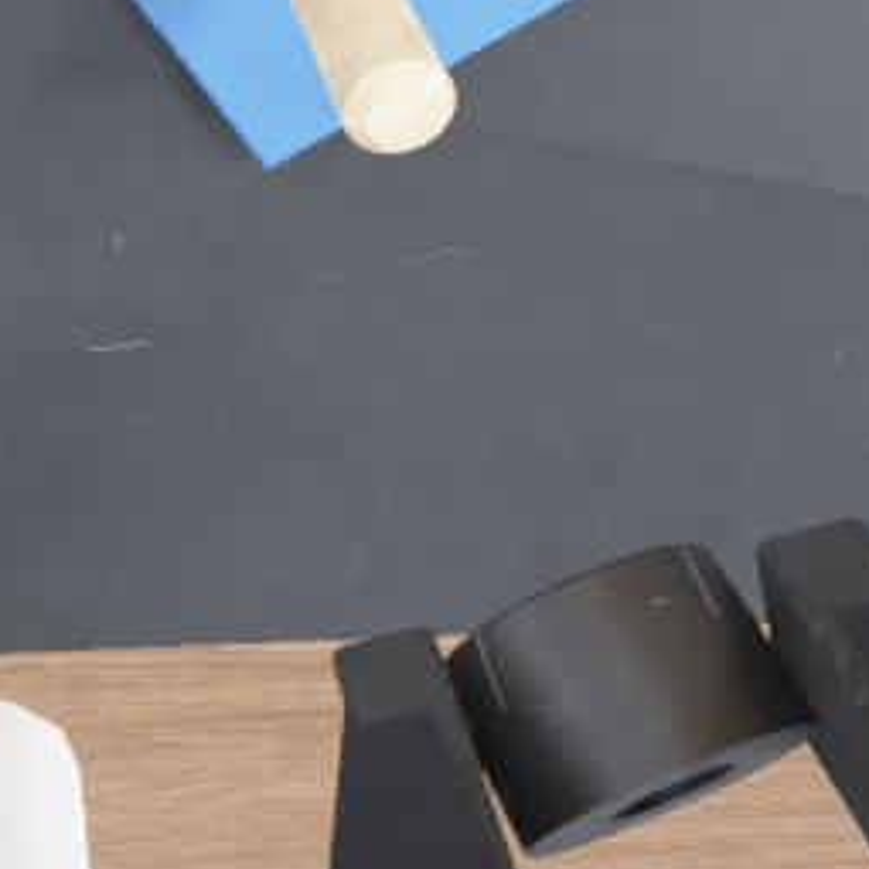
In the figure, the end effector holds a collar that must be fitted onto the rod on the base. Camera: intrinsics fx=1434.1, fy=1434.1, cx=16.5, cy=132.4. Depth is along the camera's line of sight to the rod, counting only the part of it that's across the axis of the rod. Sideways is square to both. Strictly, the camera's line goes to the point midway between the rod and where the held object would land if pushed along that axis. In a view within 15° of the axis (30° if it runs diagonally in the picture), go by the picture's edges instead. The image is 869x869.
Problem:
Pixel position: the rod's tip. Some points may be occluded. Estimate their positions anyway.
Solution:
[404, 118]

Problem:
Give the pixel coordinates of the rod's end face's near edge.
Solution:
[392, 91]

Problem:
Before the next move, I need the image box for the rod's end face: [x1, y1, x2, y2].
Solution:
[367, 87, 442, 149]

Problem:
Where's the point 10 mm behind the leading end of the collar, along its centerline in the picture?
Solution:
[632, 721]

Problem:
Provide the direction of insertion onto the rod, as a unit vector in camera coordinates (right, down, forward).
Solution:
[-0.06, -0.58, 0.81]

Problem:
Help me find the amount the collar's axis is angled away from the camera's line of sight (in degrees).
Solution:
78

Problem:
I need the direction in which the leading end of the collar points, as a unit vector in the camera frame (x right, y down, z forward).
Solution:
[-0.31, -0.74, 0.60]

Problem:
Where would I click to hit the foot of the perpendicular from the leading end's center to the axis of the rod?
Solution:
[526, 370]

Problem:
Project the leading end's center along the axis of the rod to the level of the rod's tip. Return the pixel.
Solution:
[456, 351]

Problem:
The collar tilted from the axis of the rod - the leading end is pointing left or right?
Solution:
left

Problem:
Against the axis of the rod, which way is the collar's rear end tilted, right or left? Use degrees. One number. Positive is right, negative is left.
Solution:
6

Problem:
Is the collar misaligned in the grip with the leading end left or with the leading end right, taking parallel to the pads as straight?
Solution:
left

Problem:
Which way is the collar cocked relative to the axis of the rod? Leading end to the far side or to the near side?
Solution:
near side

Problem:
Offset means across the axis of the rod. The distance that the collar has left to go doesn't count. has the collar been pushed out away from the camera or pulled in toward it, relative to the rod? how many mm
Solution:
pushed out away from the camera, 34.2 mm

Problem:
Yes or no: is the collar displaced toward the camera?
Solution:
No
